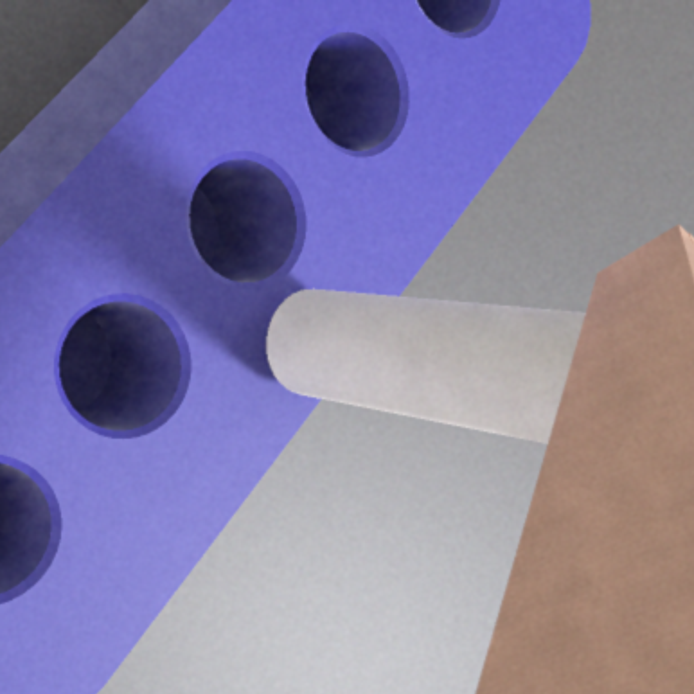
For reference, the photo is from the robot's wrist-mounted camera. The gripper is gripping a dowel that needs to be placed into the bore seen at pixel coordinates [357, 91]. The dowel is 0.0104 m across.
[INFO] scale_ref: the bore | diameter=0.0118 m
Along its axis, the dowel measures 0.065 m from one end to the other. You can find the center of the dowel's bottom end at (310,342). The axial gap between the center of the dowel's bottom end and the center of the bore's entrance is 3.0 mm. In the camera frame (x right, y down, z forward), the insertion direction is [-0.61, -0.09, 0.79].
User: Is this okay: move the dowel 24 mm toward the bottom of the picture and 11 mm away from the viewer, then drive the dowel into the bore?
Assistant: Not yet. That move goes the wrong way. Swing the dowel's tail end 4.3° toward the top of the picture and 4.3° toward the viewer, pivoting on its leading end. Shift the dowel 24 mm toward the top of the picture and 11 mm away from the viewer. Then guide it straight in.
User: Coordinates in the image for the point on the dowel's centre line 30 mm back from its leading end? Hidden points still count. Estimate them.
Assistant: (541,375)
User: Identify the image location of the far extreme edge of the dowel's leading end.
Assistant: (351,333)
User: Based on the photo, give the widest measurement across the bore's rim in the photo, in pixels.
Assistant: 120 px
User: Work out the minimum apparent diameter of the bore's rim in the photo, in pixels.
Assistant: 93 px
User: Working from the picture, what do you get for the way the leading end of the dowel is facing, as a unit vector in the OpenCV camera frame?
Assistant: [-0.67, -0.14, 0.73]
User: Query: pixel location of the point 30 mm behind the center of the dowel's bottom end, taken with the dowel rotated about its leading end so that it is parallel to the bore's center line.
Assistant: (519,351)
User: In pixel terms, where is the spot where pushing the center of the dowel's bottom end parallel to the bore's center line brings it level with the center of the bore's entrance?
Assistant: (294,341)
